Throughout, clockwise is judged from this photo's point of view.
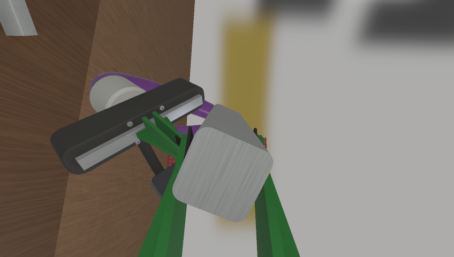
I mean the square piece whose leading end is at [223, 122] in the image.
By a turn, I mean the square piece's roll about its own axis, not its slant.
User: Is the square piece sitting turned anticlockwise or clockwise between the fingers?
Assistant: clockwise
